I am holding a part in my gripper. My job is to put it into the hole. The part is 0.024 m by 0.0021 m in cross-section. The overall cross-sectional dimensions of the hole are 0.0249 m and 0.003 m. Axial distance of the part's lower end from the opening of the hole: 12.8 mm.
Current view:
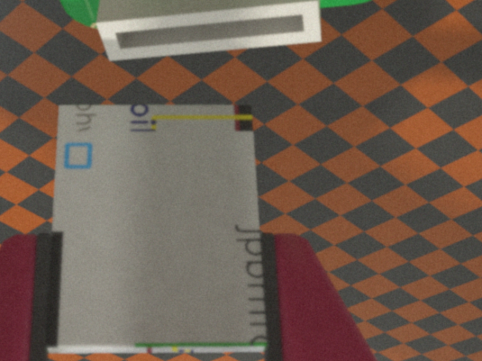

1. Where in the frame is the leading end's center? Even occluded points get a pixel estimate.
(155, 108)
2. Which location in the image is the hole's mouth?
(208, 32)
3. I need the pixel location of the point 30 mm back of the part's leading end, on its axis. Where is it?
(156, 332)
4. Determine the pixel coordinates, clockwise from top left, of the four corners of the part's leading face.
(59, 104), (251, 104), (250, 113), (60, 113)
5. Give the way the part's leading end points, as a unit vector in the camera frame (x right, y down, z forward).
[-0.01, -0.89, 0.46]
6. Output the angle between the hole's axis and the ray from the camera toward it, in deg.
44°
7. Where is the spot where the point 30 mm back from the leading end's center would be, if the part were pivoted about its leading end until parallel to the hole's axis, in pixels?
(133, 320)
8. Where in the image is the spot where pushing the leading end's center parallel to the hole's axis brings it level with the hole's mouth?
(162, 36)
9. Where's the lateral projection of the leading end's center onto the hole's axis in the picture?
(204, 105)
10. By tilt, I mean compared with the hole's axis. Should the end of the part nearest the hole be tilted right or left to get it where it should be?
right
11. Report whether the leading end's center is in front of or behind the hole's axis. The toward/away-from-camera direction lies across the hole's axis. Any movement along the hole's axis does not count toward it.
behind
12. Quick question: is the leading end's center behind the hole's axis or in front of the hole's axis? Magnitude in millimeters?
behind, 2 mm
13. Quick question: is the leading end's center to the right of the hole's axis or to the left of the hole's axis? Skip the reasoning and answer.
left
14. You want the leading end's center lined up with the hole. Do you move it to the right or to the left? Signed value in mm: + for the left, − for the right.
-6
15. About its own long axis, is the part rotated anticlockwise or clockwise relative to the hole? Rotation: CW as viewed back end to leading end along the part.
clockwise
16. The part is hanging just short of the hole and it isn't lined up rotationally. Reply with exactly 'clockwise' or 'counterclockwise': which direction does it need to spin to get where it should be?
counterclockwise
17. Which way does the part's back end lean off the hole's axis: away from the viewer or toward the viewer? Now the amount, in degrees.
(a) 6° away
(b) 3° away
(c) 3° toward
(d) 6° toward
a
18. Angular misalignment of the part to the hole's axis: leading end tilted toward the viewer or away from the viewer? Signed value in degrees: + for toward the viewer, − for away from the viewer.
6
